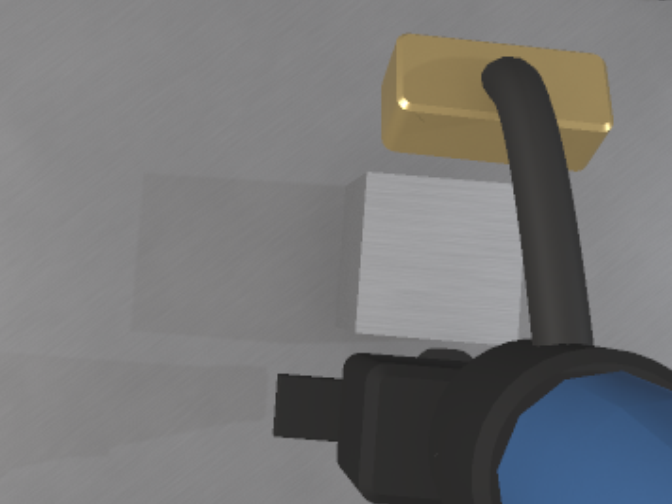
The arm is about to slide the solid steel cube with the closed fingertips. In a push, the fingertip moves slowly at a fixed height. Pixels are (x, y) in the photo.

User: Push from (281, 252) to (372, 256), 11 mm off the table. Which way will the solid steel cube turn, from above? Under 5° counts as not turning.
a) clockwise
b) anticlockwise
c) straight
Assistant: c
